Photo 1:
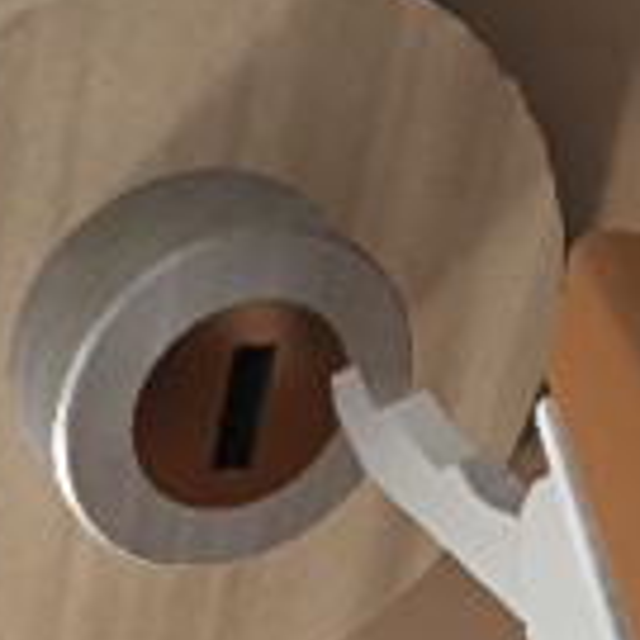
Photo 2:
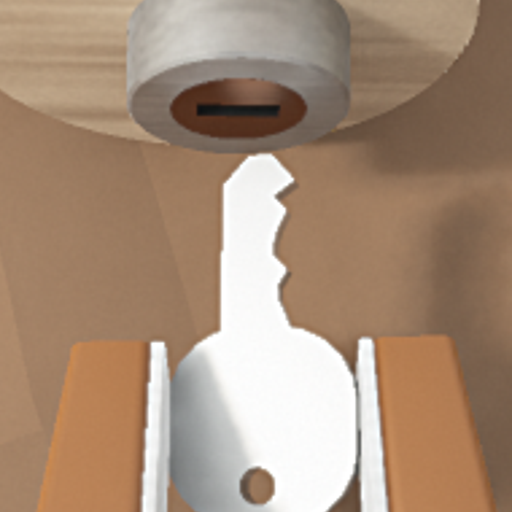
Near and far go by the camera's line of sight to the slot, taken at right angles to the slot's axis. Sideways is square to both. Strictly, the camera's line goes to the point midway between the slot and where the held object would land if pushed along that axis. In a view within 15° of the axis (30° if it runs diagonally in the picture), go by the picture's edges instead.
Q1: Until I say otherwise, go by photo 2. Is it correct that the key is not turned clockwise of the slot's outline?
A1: Yes
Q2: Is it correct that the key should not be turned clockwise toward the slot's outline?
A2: No
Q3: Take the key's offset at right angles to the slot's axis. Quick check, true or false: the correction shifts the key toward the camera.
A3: True
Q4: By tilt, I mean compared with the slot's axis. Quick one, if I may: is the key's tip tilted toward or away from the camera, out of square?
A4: Toward
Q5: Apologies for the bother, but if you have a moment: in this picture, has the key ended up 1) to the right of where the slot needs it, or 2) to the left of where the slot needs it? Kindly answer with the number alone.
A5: 1
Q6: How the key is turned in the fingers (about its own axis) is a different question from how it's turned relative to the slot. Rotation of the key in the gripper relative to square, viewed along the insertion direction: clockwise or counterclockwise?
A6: Counterclockwise
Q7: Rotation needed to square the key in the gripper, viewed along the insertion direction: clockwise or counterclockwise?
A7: Clockwise
